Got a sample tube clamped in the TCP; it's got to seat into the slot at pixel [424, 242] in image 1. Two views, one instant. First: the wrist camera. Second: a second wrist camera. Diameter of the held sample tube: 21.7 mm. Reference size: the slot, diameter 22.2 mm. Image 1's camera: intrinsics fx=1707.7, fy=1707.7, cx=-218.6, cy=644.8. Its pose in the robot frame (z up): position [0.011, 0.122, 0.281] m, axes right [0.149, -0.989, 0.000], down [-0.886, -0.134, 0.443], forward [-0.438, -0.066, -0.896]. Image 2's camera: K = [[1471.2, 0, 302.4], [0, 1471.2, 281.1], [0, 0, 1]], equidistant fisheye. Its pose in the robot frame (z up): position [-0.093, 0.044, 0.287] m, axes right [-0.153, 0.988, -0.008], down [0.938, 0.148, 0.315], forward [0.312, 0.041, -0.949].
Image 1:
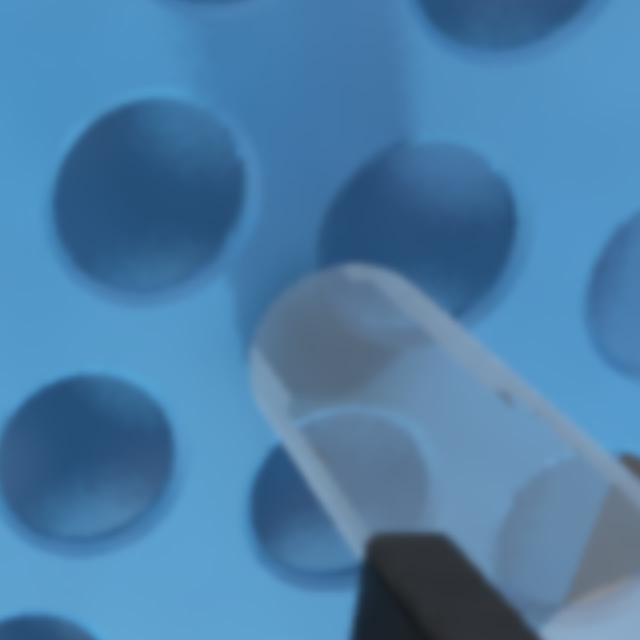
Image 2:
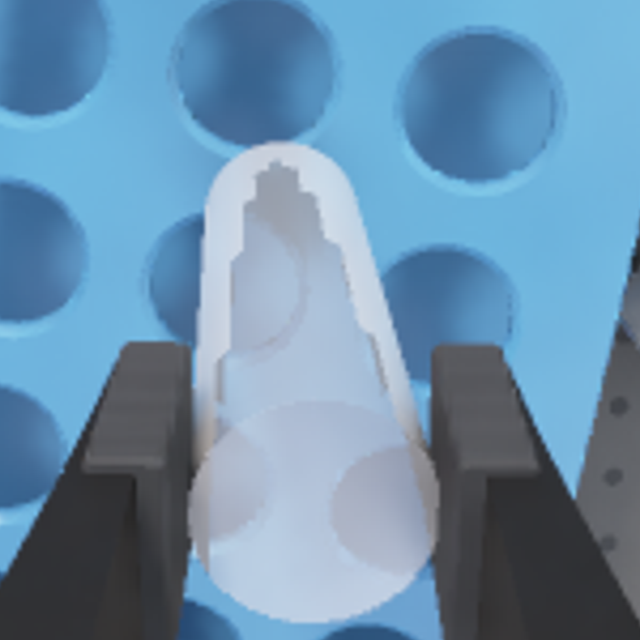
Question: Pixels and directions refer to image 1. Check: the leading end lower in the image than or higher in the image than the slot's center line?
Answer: Lower
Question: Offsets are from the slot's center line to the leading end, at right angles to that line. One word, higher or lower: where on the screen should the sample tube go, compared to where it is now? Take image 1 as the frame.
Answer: higher
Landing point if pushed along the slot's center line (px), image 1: [334, 348]
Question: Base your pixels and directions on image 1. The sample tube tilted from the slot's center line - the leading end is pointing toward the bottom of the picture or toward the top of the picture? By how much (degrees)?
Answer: Down, 0.7°
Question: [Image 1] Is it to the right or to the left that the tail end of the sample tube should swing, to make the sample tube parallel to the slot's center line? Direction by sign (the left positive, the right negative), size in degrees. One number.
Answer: -3.1
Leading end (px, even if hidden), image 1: [341, 354]
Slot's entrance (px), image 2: [223, 291]
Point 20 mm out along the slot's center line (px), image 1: [488, 287]
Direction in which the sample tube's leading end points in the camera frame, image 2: [-0.05, -0.33, 0.94]
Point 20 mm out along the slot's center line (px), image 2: [214, 339]
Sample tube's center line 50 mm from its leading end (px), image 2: [295, 343]
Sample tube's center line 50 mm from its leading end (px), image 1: [473, 507]
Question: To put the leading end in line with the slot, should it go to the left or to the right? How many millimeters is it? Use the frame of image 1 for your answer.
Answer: Right, 8.5 mm
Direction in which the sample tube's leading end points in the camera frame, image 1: [0.05, -0.43, 0.90]
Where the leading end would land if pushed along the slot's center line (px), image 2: [281, 209]
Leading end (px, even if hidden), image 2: [281, 214]
